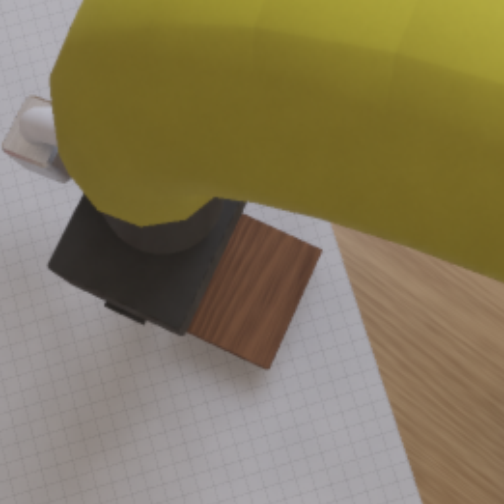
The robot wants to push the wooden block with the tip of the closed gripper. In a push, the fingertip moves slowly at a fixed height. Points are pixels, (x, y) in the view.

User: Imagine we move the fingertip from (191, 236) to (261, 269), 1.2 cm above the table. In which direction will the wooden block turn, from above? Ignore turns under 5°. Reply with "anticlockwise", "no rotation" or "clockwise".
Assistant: clockwise

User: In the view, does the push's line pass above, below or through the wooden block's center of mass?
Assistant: Above it

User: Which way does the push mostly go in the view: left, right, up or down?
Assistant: right
